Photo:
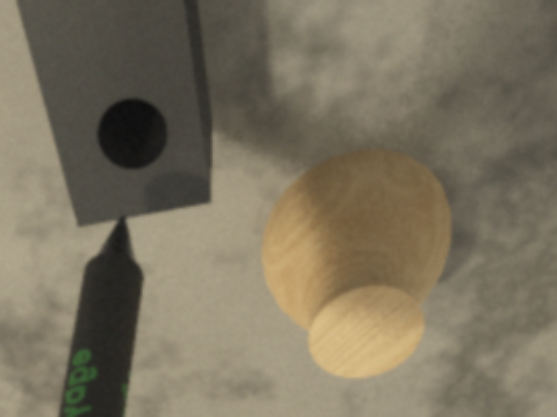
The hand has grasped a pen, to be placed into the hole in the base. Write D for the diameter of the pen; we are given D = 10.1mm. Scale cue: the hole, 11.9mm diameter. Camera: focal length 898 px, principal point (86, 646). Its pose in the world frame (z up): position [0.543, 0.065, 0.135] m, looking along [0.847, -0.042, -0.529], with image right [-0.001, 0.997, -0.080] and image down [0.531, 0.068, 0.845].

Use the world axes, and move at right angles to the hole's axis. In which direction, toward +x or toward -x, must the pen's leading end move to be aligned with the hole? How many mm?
9.4 mm -x
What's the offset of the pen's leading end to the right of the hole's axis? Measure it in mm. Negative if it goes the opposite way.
-0.2
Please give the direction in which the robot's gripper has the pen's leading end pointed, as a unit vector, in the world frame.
[-0.14, 0.05, -0.99]
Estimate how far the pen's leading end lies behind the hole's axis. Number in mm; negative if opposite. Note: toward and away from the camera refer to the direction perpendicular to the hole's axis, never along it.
9.4
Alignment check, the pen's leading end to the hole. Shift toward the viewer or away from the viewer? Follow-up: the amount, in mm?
9.4 mm toward
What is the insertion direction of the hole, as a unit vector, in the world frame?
[0.00, 0.00, -1.00]
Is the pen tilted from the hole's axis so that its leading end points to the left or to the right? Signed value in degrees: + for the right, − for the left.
2
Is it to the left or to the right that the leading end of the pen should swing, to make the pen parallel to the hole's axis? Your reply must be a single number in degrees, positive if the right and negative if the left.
-2
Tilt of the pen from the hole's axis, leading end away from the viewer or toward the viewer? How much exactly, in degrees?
8° toward
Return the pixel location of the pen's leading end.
(122, 218)
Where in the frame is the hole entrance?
(132, 135)
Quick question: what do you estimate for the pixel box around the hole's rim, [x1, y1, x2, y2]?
[97, 98, 167, 169]
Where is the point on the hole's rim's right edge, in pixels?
(167, 138)
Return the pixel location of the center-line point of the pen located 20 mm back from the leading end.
(109, 305)
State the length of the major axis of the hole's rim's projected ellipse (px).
72
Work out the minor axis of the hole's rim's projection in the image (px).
70
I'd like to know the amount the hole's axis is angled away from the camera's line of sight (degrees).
28
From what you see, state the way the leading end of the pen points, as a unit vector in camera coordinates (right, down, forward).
[0.13, -0.91, 0.40]
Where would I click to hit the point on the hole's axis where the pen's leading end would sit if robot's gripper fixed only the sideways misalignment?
(129, 164)
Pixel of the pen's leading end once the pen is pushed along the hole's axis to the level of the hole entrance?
(125, 188)
